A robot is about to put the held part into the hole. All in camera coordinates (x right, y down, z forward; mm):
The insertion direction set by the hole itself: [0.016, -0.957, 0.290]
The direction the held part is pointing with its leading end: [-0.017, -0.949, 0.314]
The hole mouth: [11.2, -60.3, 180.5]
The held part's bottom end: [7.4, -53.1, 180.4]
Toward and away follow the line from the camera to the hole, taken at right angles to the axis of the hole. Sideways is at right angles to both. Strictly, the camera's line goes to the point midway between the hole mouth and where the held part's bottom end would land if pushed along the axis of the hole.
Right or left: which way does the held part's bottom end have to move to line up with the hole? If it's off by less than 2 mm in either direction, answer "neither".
right
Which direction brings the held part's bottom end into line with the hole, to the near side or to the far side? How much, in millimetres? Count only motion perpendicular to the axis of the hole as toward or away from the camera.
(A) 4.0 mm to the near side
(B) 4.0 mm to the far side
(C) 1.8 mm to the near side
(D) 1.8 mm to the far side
C
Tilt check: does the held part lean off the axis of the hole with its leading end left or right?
left
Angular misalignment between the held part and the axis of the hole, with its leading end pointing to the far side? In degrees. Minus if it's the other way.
+1
